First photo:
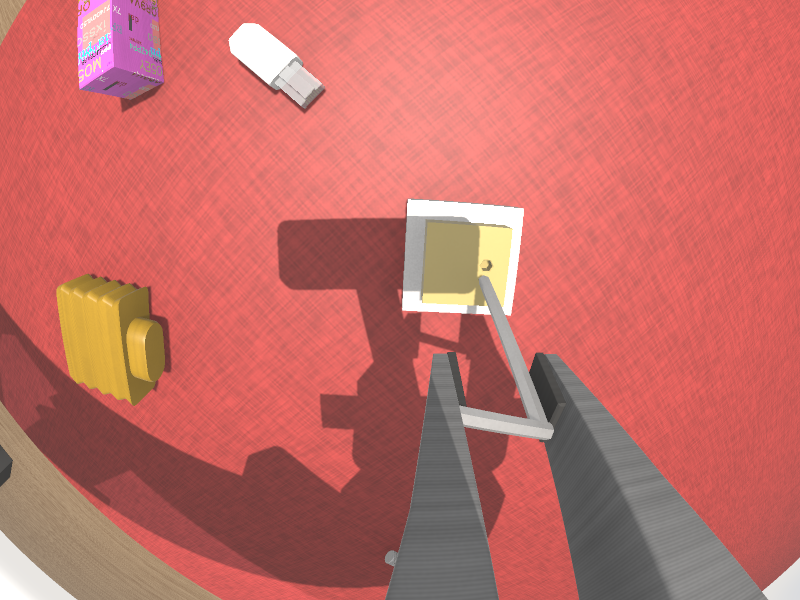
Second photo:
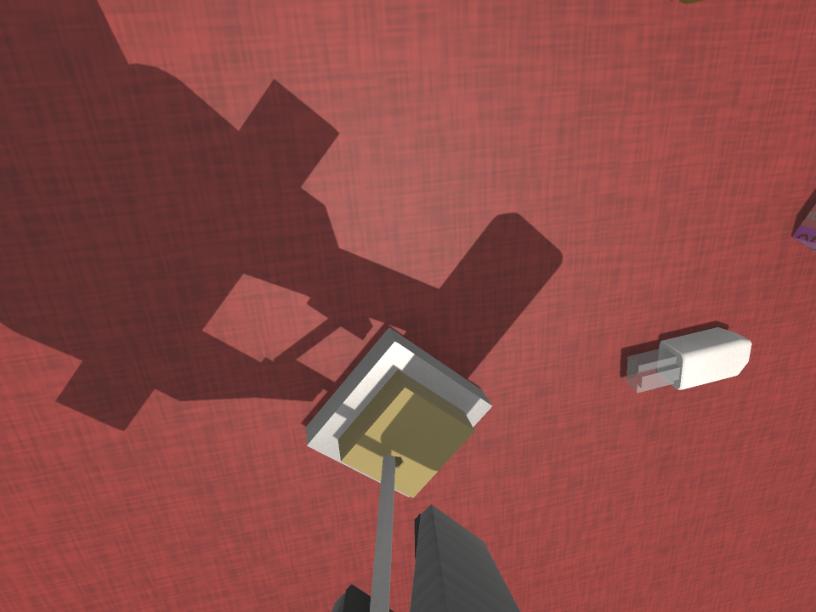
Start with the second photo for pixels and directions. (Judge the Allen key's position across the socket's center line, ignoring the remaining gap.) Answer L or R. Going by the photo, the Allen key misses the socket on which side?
L

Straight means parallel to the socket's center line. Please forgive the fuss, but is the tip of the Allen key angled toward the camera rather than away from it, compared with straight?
No

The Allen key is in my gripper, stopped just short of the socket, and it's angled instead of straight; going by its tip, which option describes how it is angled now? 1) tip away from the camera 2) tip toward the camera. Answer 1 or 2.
1

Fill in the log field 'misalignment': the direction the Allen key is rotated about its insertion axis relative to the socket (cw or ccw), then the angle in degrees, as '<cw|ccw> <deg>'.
cw 17

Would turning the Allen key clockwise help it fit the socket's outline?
No.

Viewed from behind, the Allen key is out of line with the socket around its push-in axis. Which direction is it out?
Clockwise

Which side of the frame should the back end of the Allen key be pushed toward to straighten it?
Right

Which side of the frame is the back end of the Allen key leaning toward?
Left

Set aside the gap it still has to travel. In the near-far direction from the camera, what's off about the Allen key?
It's too near the camera.
